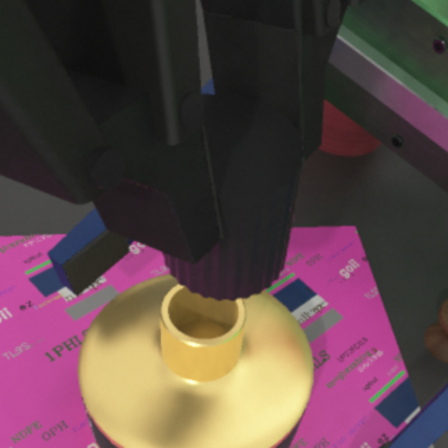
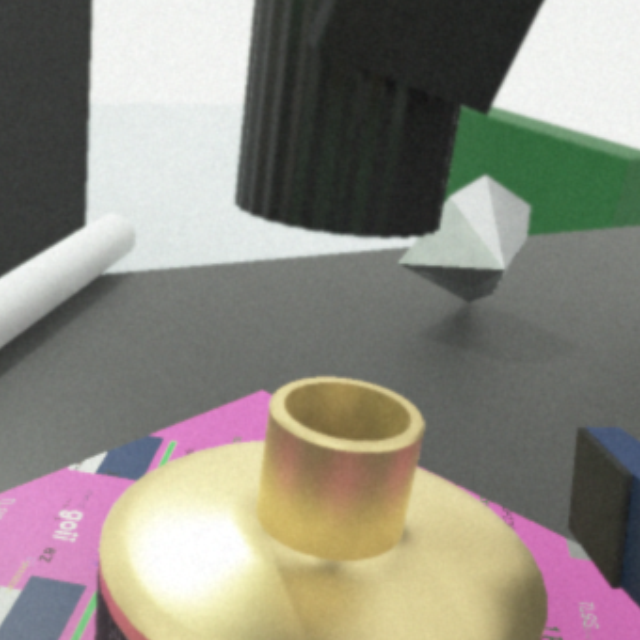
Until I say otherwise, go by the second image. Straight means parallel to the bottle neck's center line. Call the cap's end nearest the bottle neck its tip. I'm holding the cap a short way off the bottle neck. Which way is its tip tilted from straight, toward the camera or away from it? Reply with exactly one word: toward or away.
toward
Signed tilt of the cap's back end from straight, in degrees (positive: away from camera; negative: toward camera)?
+4°
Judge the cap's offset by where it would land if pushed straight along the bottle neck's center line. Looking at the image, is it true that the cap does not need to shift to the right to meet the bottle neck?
No
